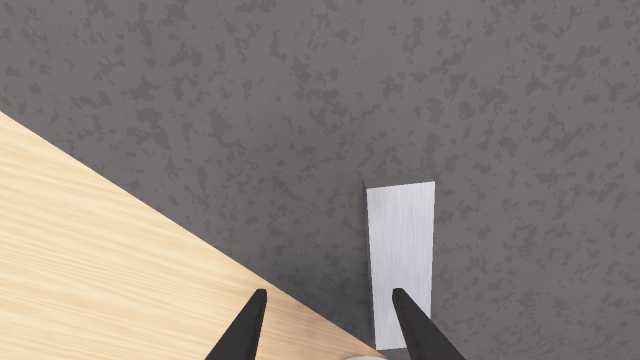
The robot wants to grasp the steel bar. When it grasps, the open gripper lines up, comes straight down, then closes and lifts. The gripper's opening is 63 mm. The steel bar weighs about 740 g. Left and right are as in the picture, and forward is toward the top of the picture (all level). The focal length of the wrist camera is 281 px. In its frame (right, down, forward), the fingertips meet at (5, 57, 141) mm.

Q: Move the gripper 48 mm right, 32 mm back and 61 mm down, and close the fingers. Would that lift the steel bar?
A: Yes

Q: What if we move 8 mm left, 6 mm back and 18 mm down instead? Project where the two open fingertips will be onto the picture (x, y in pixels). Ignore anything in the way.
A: (257, 280) and (368, 279)

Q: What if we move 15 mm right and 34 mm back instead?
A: (299, 343) and (414, 342)

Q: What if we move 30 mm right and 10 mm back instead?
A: (327, 309) and (448, 308)

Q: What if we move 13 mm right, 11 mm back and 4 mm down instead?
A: (293, 305) and (412, 304)

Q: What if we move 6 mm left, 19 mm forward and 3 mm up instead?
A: (250, 267) and (385, 266)

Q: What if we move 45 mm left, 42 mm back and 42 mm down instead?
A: (215, 298) and (306, 297)
